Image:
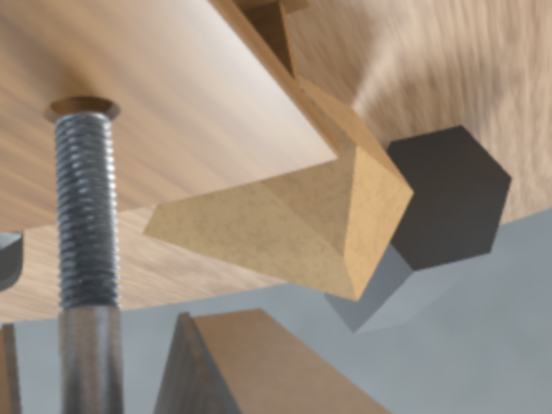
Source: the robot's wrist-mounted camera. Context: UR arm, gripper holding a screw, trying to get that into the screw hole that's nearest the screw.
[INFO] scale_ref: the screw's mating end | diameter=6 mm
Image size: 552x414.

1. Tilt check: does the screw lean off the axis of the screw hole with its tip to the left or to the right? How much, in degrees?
1° left

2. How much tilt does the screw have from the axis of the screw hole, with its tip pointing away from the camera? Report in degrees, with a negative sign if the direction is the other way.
2
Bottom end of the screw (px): (82, 122)
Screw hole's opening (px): (81, 112)
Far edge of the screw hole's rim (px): (82, 124)
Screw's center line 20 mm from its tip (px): (89, 310)
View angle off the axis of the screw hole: 66°
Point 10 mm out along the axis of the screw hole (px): (83, 202)
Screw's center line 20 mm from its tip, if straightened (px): (84, 311)
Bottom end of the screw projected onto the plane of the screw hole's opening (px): (81, 112)
